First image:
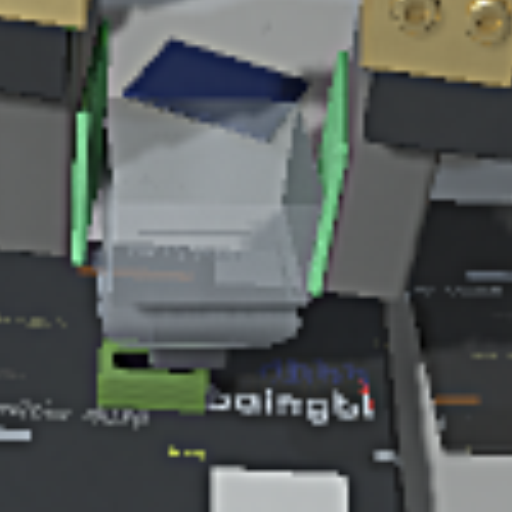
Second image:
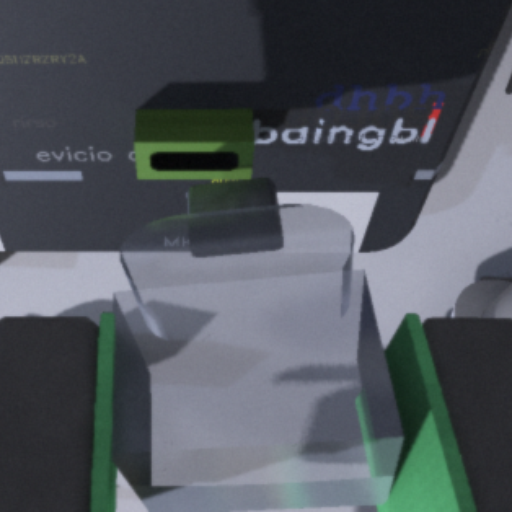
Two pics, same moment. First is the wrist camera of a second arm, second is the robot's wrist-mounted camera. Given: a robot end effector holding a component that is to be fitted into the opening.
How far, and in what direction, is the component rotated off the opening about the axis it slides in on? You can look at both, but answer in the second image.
8 degrees counterclockwise
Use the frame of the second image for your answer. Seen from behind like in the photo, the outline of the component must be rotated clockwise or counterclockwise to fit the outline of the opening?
clockwise
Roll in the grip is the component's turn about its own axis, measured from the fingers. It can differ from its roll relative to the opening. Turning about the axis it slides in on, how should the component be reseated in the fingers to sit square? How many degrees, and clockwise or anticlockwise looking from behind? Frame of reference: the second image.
11 degrees clockwise
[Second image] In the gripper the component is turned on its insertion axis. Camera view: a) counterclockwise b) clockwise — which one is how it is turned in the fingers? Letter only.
a
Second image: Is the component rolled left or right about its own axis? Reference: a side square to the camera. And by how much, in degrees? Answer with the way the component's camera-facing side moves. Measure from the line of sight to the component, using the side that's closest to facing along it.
Left, 2 degrees
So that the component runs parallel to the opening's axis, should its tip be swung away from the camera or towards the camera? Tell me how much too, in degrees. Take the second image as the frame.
Towards, 1 degree
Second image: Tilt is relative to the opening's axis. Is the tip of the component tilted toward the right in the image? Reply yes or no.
no
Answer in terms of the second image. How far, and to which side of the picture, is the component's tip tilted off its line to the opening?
2° to the left
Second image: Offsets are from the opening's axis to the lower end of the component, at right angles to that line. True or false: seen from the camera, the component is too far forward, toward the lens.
False
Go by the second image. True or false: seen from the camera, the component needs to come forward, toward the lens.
True
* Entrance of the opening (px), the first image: [153, 361]
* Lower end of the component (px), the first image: [187, 359]
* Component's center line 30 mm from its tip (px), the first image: [206, 196]
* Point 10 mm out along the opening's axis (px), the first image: [156, 312]
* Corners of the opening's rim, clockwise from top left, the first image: [113, 349], [194, 354], [194, 373], [112, 369]
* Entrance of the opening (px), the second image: [194, 161]
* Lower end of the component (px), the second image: [231, 189]
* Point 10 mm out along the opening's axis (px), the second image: [194, 221]
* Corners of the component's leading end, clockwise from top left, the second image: [187, 185], [272, 176], [273, 193], [191, 202]
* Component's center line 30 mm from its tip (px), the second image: [252, 407]
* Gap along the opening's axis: 3.1 mm
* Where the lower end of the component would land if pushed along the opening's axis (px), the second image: [230, 172]
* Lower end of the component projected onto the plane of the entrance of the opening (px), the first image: [186, 374]
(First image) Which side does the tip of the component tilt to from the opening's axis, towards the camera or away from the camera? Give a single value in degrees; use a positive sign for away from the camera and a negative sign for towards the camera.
-1
